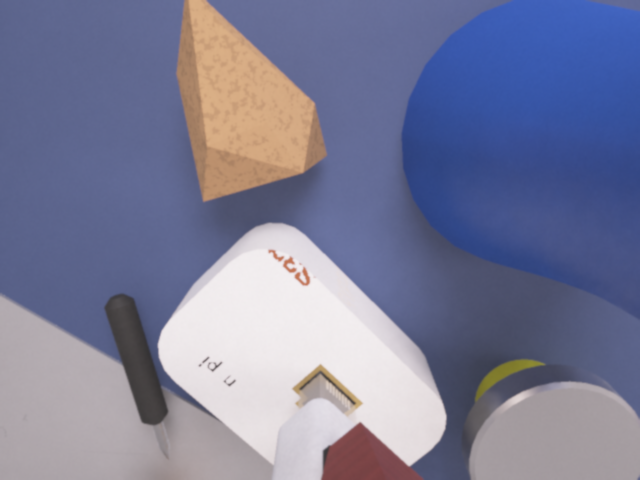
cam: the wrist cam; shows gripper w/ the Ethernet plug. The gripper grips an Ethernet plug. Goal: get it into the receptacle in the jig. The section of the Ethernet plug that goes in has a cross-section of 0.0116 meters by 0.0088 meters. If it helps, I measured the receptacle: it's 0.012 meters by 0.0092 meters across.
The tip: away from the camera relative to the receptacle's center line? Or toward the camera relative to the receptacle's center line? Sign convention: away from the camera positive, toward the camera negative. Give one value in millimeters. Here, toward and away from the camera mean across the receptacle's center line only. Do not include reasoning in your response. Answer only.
0.0
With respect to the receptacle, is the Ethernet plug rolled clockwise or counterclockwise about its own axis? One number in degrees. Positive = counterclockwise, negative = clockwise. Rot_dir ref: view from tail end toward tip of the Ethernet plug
0.0
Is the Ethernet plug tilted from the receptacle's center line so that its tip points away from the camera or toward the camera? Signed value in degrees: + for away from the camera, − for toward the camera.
0.0
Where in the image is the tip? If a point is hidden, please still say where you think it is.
(327, 398)
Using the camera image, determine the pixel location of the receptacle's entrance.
(327, 396)
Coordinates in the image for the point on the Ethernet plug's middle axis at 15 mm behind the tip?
(327, 440)
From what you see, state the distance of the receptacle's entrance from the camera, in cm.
12.7 cm
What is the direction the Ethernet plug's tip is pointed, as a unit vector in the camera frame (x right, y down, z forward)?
[0.00, -0.28, 0.96]
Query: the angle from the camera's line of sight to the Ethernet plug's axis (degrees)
32.8°
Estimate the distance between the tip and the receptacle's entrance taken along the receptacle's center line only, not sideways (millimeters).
1.0 mm
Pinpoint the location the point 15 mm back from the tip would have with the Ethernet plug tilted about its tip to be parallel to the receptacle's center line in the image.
(327, 440)
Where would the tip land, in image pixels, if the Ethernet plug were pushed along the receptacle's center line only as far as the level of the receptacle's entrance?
(327, 395)
